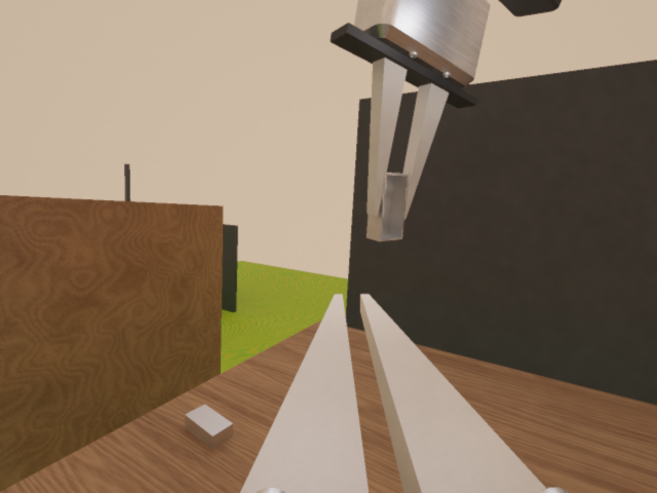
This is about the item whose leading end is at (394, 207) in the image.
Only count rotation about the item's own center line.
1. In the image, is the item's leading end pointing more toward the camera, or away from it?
Toward

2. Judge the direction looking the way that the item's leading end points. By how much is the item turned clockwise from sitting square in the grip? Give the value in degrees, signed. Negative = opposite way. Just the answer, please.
8

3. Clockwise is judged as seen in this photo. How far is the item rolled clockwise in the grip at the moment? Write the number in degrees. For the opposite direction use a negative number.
-8

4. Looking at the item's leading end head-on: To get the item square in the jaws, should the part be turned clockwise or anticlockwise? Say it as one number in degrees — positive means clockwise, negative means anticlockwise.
8

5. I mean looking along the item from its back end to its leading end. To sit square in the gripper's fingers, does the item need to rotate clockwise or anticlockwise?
Anticlockwise
